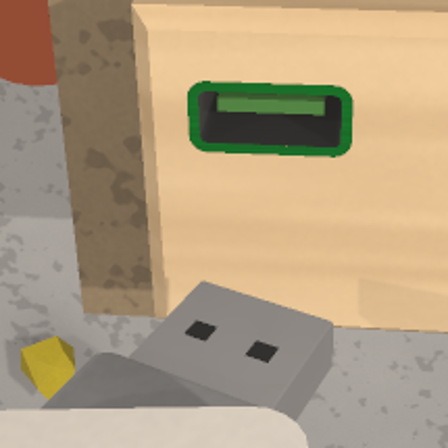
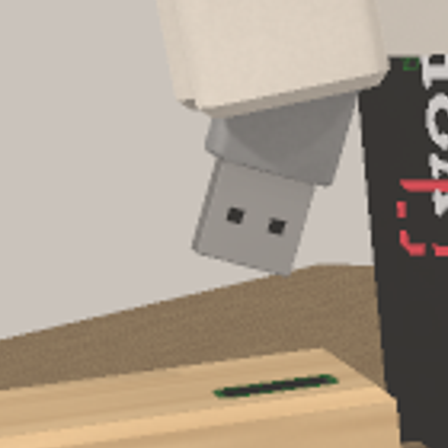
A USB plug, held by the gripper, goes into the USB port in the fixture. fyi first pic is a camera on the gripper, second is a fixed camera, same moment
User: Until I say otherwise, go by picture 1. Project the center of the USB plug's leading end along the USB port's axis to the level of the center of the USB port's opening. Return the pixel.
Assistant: [281, 222]
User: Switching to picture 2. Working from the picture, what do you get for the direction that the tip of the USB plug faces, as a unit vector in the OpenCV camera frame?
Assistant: [-0.28, 0.96, 0.05]
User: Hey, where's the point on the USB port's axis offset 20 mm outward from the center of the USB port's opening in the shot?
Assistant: [259, 221]
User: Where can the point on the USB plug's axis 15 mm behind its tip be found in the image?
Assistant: [273, 145]
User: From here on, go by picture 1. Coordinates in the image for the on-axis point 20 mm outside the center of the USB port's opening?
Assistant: [241, 256]
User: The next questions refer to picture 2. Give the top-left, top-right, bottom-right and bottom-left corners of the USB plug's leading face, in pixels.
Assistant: [189, 248], [282, 272], [289, 278], [195, 253]
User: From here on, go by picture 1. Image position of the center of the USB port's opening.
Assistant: [269, 119]
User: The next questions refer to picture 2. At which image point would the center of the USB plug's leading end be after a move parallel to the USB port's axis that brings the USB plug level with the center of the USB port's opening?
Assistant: [250, 374]
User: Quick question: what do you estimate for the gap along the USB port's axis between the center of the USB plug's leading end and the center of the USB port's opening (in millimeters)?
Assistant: 13.8 mm
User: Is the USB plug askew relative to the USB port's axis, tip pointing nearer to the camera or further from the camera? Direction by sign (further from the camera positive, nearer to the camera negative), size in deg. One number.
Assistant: -2
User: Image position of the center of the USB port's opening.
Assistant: [275, 386]
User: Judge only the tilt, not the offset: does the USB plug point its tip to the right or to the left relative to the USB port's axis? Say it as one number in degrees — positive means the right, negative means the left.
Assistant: -22
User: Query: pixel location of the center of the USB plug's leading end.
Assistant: [239, 263]
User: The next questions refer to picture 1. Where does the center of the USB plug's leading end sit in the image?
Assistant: [266, 321]
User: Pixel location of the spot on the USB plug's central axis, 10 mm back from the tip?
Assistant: [202, 401]
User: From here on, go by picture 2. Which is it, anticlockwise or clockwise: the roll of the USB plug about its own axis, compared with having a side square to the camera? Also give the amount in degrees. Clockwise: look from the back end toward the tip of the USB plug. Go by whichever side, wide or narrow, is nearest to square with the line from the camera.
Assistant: anticlockwise, 12°
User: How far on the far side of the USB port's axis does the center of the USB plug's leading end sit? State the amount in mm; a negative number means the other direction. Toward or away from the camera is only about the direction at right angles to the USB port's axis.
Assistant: 10.7
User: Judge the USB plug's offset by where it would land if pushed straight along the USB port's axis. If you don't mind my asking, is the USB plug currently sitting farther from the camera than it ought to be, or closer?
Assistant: farther
